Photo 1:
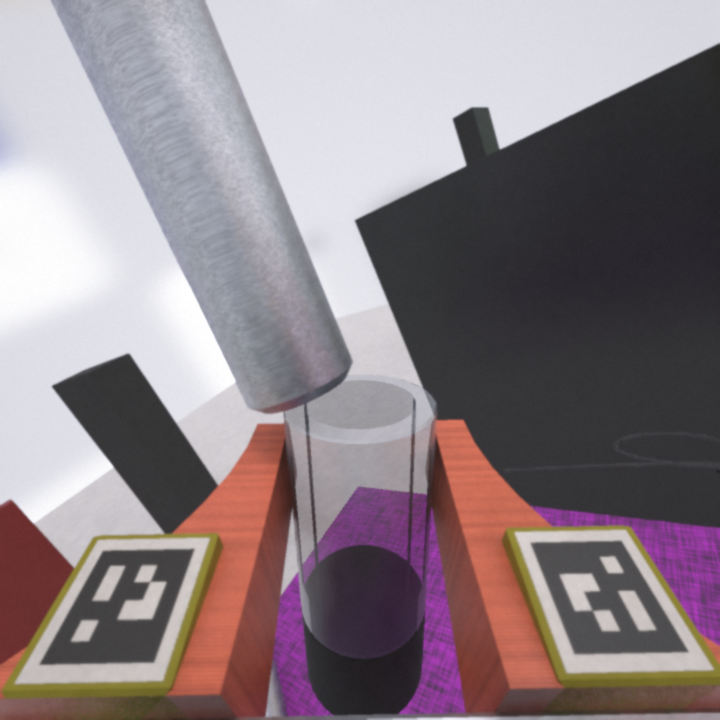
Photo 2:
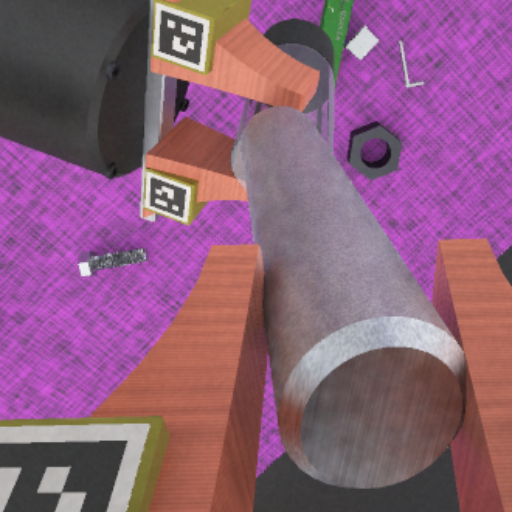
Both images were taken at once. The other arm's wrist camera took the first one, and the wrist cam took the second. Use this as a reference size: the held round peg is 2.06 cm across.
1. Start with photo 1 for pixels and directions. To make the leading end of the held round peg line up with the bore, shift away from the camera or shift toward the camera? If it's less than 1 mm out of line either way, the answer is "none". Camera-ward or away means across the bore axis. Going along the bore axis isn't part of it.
away
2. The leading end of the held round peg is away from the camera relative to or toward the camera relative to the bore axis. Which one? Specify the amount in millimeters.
toward, 1.5 mm
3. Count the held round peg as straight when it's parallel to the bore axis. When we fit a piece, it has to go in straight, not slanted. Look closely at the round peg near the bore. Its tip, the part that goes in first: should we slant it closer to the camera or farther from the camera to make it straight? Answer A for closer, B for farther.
B
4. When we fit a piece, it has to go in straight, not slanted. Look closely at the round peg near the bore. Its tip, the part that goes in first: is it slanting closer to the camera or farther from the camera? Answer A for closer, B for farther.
A
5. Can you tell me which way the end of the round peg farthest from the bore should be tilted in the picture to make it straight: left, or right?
Right
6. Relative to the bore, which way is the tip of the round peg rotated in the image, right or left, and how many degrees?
Right, 20.0 degrees
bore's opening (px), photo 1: [360, 401]
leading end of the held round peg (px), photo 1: [305, 391]
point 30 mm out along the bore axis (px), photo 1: [357, 237]
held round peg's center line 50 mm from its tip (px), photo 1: [179, 108]
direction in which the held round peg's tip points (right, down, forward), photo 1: [0.37, 0.91, 0.20]
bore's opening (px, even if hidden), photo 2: [282, 165]
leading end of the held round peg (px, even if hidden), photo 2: [279, 141]
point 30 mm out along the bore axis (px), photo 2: [272, 240]
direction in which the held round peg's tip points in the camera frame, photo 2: [-0.20, -0.26, 0.94]
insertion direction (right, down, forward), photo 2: [-0.01, -0.56, 0.83]
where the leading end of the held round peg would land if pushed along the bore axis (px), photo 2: [280, 135]
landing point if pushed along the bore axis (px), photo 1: [306, 407]
